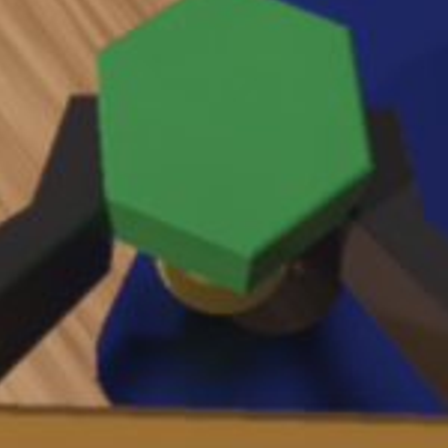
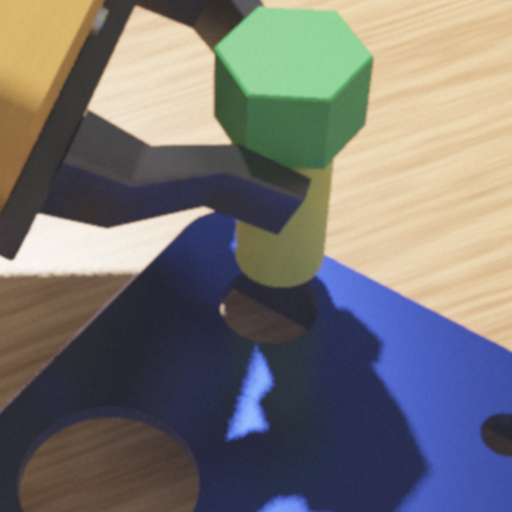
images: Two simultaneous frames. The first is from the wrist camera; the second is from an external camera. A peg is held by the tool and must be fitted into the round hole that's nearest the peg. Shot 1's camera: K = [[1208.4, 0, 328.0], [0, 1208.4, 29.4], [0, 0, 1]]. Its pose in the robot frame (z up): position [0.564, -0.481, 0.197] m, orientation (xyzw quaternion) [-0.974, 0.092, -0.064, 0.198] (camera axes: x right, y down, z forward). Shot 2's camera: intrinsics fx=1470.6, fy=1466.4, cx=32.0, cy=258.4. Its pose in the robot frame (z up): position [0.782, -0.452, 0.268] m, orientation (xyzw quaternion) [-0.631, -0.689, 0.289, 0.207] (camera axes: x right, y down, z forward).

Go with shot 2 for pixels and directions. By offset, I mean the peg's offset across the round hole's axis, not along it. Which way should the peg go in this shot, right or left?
It should go left.
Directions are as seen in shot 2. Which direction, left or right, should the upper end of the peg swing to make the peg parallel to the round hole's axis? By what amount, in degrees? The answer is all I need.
Right, 0.1 degrees
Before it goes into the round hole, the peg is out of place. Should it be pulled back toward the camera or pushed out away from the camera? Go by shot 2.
Pulled back
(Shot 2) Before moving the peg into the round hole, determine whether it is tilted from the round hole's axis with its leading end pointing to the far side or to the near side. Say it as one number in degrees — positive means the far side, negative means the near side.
+0.5
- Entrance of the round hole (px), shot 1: (276,260)
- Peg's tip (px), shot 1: (223,246)
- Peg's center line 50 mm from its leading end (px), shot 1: (231,131)
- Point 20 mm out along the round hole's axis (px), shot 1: (284,226)
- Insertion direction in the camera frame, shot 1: [-0.09, 0.40, 0.91]
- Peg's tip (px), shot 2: (279,253)
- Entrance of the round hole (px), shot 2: (269,304)
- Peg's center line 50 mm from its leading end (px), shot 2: (291,79)
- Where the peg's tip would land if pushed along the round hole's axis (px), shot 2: (277,277)
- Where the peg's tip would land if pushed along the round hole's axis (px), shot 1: (222,259)
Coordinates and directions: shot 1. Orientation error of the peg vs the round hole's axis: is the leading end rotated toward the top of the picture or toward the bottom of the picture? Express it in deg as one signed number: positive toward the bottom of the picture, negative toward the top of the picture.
0.0
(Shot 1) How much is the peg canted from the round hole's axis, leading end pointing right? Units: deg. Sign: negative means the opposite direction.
-0.5
